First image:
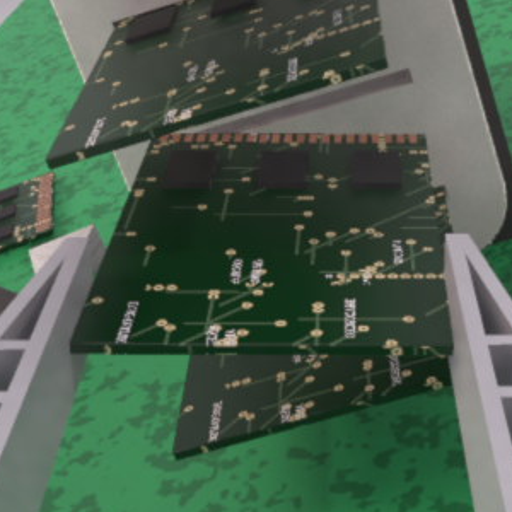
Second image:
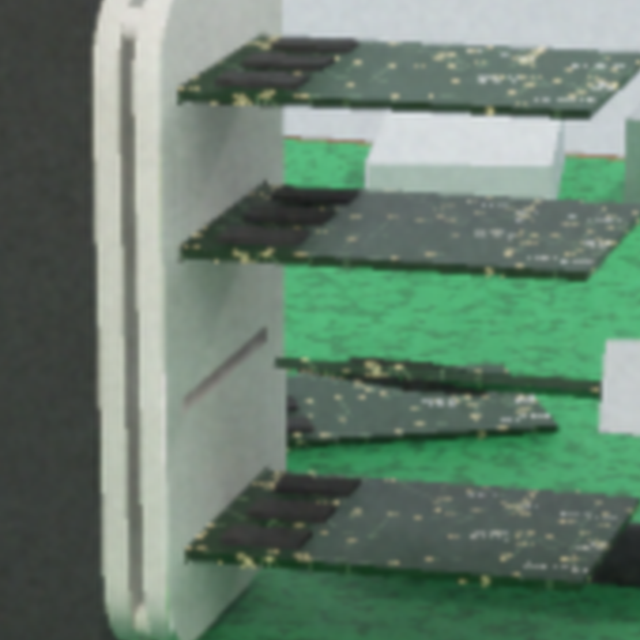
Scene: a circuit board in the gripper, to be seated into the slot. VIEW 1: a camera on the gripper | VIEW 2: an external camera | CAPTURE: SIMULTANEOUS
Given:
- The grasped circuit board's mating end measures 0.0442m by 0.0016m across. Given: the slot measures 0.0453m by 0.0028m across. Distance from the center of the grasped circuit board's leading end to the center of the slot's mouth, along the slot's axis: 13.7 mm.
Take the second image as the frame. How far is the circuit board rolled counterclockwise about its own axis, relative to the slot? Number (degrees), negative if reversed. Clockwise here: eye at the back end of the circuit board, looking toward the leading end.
-17

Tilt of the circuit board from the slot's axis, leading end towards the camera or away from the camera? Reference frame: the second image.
Away

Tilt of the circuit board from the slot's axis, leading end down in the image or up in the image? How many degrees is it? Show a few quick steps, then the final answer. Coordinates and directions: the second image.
Leading end at (316,369)
30 mm back along its center line: (510,383)
If it were straight, that would be at (511,382)
The difference has a component of 1.6 px down in the image
At about 6.79 px/mm, that's 1.6 / 6.79 = 0.2 mm
Its back end leans asin(0.2 / 30) = 0° that way
=> 0°

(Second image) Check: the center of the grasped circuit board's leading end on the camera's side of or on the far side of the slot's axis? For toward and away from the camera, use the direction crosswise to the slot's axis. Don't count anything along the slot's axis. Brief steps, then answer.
The second image: leading end at (316,369), slot at (226,368)
The first image: leading end at (289,137), slot at (285,113)
Let g be the gap along the axis, d the offset away from the second image's camera, and s the offset downward in the second image
s ≈ -0.8 mm
In the second image it looks 13.5 mm out along the axis: 0.96 g + 0.28 d = 13.5
In the first image it looks 0.9 mm across the axis (right is positive): 0.99 d + 0.12 s = 0.9
Solving: g = 13.8 mm, d = 1.0 mm
=> Far side
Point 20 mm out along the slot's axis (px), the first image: (282,156)
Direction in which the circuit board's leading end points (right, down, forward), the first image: [0.01, -0.38, 0.92]
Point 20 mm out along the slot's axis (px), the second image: (354,377)
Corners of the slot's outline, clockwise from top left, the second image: (181,398), (267,323), (267,341), (182,417)
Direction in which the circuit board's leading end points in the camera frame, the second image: [-0.95, -0.09, 0.29]
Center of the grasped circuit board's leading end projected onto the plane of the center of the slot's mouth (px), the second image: (228,364)
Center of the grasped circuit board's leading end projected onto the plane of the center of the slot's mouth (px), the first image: (291,108)

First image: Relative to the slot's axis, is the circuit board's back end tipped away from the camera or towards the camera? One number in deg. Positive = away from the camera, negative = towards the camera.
1
